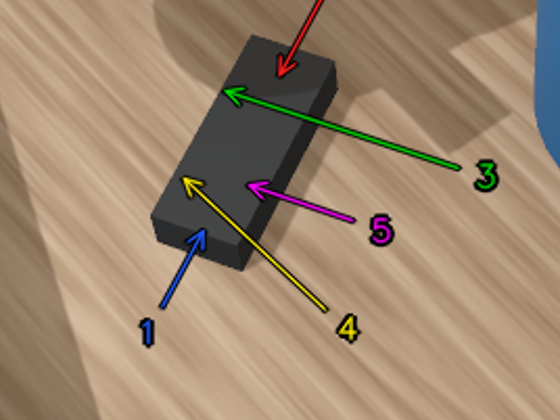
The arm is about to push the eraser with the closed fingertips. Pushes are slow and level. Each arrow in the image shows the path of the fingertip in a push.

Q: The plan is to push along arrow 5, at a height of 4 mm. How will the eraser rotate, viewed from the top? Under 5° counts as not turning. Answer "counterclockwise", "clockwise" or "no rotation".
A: clockwise
